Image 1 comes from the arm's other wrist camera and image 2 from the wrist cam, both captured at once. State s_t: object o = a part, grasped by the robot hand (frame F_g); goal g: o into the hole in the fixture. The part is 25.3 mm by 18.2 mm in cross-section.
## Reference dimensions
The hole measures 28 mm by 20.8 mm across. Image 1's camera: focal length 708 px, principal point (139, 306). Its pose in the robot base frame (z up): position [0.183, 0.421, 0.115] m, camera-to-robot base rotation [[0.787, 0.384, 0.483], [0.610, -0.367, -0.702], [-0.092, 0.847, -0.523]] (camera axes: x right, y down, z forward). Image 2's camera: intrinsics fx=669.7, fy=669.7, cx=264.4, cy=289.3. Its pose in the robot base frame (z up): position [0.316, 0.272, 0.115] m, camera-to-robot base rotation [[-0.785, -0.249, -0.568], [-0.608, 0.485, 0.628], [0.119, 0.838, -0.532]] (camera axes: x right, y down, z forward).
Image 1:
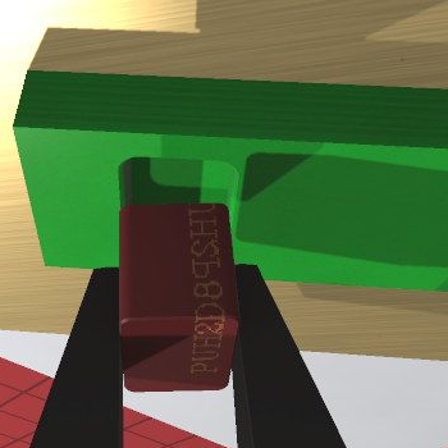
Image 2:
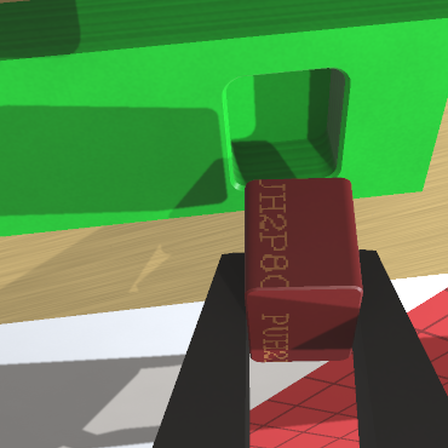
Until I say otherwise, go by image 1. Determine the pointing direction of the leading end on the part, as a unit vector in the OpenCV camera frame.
[-0.01, -0.85, 0.53]
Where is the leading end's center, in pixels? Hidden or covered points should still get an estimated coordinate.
(172, 248)
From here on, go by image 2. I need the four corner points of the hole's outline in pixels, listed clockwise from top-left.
(225, 81), (347, 69), (336, 180), (235, 191)
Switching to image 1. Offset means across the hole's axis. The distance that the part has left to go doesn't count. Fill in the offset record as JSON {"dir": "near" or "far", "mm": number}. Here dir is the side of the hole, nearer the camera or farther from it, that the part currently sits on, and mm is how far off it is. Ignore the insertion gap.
{"dir": "near", "mm": 8}
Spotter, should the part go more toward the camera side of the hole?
No
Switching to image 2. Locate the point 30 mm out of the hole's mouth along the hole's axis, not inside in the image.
(311, 267)
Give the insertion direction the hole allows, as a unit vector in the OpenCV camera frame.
[-0.12, -0.84, 0.53]
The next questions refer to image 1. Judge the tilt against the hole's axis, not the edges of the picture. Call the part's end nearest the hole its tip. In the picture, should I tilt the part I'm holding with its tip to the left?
No
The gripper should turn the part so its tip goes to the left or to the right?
So the tip goes to the right.
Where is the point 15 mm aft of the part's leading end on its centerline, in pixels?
(176, 320)
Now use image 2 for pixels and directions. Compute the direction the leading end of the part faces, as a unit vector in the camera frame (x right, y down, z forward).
[-0.01, -0.85, 0.53]
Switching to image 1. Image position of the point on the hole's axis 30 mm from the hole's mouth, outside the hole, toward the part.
(165, 343)
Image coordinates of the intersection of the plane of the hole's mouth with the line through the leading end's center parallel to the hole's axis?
(177, 185)
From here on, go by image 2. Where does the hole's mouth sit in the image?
(286, 135)
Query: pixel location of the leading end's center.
(296, 223)
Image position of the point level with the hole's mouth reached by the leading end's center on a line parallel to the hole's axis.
(285, 163)
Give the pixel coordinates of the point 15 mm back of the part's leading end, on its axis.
(300, 292)
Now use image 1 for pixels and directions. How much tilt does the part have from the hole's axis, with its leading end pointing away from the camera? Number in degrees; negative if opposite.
0
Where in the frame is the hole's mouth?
(176, 211)
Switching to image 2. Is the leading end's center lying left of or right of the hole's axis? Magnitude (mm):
Left, 1 mm
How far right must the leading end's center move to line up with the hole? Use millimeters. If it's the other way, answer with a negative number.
1
